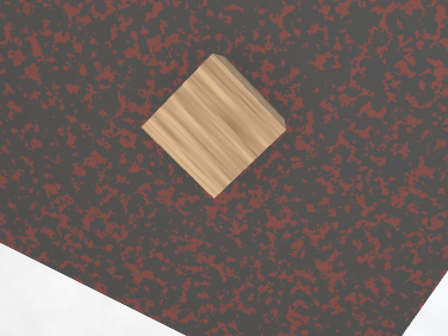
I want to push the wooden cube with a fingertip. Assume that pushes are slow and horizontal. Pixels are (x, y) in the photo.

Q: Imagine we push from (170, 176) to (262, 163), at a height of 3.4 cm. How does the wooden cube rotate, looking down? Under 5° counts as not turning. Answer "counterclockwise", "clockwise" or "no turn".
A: counterclockwise
